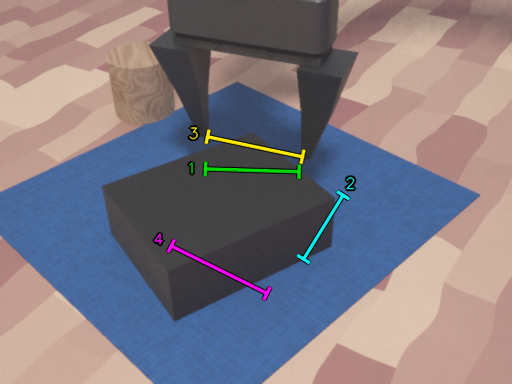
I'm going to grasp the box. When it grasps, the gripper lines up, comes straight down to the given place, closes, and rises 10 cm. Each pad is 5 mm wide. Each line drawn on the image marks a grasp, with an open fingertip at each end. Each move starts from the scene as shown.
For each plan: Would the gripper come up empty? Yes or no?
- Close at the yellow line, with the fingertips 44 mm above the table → Yes
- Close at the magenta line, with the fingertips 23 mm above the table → Yes
